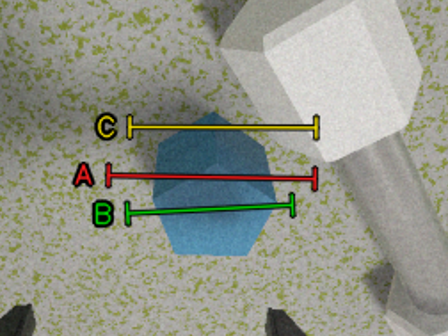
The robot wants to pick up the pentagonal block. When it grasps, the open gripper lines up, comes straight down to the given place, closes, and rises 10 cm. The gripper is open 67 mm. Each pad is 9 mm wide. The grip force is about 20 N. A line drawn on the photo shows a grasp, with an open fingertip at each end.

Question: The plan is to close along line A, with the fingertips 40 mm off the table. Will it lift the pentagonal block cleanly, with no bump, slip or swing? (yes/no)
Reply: no
